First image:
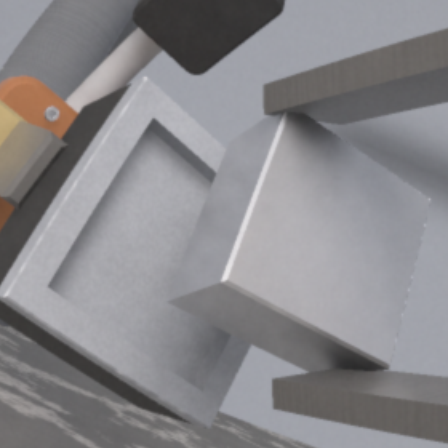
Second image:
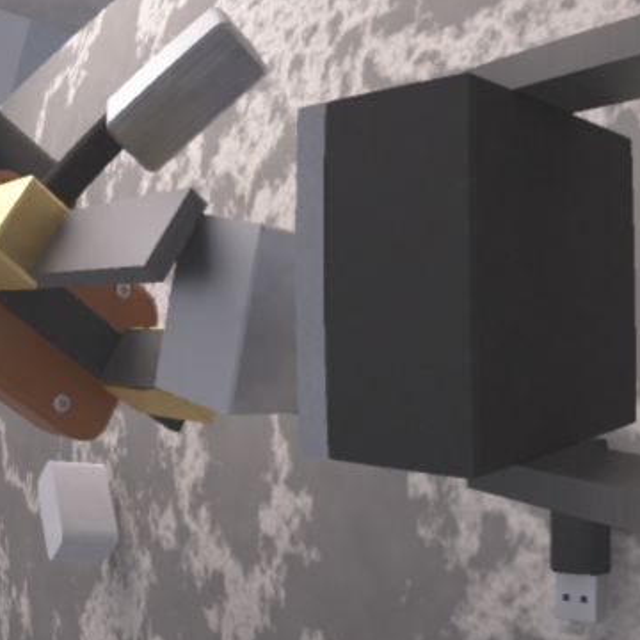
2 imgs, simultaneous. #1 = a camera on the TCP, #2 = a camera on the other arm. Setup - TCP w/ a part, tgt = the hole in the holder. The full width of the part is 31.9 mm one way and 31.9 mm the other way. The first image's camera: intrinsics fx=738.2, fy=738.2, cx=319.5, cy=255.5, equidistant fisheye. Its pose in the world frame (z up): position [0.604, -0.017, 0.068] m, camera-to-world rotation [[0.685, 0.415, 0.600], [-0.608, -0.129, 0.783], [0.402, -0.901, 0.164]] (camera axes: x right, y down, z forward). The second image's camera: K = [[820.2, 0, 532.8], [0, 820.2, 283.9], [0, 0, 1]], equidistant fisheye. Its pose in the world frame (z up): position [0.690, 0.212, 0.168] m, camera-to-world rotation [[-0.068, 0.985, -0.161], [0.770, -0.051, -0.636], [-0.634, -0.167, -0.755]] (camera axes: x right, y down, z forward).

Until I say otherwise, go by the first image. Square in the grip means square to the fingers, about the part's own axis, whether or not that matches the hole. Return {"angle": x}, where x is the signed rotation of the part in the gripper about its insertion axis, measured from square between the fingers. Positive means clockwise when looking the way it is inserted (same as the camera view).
{"angle": 29}

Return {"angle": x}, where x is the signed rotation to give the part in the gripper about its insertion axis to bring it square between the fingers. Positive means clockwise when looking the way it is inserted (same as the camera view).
{"angle": -29}
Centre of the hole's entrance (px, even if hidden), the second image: (403,282)
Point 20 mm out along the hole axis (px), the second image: (318,285)

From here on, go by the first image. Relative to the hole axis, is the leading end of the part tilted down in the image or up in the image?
Down

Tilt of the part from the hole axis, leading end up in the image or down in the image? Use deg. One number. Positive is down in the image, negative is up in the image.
10
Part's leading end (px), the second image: (306,326)
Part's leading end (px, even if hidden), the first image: (272,260)

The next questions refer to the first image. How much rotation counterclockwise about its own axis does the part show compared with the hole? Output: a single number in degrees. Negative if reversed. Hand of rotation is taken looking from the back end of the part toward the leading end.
6

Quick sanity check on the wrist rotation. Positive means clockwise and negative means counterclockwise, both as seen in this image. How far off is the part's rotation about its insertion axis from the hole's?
-6°
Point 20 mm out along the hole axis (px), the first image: (236,253)
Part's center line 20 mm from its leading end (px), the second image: (231,306)
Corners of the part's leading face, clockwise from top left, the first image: (229,146), (359,226), (315,373), (168,300)

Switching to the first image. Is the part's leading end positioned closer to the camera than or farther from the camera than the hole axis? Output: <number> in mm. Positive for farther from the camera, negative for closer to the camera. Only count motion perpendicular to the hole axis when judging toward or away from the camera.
8
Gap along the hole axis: 19 mm
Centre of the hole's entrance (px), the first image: (176,256)
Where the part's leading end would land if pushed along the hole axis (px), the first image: (212,262)
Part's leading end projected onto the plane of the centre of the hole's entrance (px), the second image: (389,328)
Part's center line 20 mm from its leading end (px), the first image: (338,236)
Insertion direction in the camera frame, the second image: [0.87, -0.02, -0.50]

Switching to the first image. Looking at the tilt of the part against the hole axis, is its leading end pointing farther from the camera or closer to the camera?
Farther

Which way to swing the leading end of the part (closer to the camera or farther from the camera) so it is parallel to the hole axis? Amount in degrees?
Closer, 6 degrees

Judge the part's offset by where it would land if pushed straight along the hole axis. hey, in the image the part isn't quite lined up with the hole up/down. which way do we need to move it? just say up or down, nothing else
up

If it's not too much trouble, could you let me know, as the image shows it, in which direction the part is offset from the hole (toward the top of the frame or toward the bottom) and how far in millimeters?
Toward the bottom of the frame, 1 mm

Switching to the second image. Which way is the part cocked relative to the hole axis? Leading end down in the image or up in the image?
Down

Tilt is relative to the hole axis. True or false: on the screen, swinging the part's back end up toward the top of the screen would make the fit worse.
True
